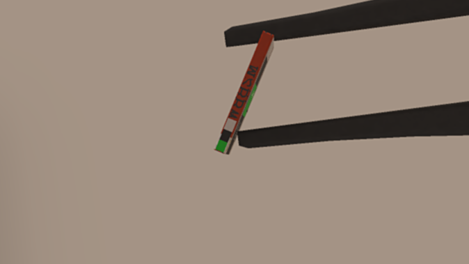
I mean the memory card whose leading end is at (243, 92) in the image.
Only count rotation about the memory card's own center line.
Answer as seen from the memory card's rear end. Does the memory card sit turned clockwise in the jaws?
No
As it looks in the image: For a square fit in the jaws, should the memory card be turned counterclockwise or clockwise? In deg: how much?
30.0 degrees counterclockwise
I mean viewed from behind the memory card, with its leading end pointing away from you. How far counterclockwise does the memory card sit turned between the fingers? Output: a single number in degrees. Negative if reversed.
30.0
